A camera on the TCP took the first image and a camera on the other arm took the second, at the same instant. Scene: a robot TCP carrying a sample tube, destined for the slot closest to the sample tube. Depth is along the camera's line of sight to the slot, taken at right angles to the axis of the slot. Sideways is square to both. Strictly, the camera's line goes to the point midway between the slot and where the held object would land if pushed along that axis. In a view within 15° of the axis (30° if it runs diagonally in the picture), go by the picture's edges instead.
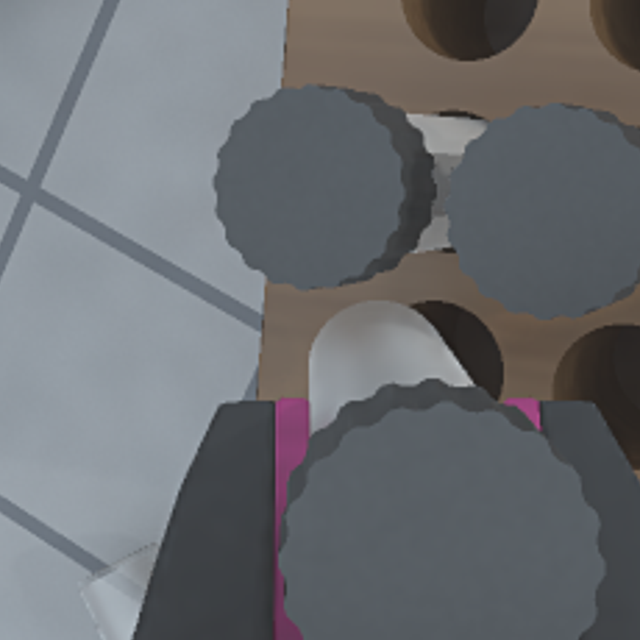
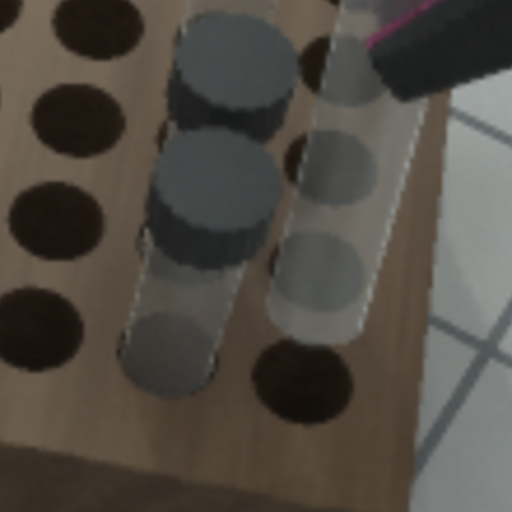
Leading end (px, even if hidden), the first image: [377, 368]
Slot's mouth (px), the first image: [435, 371]
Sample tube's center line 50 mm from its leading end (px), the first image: [410, 469]
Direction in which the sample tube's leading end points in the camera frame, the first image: [0.00, -0.06, 1.00]
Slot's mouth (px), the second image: [302, 381]
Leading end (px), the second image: [312, 321]
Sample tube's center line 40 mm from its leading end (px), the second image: [382, 60]
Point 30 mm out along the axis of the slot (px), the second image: [351, 261]
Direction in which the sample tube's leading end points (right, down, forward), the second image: [-0.09, 0.75, 0.65]
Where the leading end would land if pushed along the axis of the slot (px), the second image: [287, 384]
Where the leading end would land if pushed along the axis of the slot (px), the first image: [427, 350]

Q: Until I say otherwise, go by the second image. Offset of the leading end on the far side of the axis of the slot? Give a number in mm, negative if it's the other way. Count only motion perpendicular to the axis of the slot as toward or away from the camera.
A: -1.4

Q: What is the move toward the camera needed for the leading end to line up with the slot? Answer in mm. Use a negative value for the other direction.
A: -1.4

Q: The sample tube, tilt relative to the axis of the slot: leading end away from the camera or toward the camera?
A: Toward

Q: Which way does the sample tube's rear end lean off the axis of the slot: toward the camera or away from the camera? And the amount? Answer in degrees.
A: Away, 20°

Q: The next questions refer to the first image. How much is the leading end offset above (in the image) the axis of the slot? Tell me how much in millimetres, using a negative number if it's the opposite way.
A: 2.3
